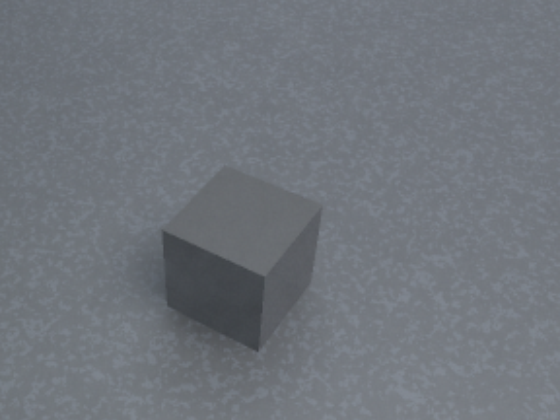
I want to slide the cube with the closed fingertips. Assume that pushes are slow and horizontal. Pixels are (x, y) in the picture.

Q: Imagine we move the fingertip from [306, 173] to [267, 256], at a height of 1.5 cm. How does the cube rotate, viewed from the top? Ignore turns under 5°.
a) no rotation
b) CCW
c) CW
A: c
